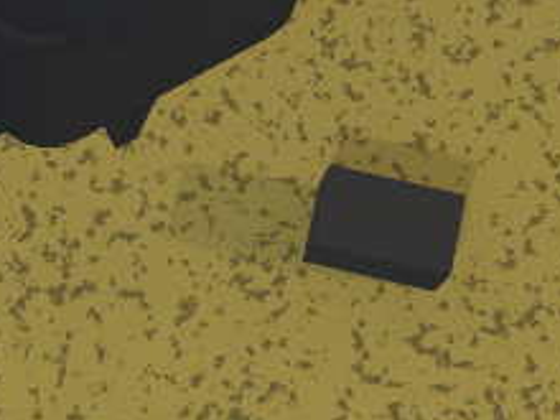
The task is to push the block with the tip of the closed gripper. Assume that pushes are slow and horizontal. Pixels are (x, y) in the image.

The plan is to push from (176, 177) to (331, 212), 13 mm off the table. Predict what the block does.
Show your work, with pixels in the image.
In the image, it goes mostly right.
The center of mass is at (382, 228). Projected to the push's height, it's at (385, 225).
The push's line passes through the center of mass.
Pushing right, through the center of mass, slides it with almost no turn.
Answer: It slides along with almost no turn.
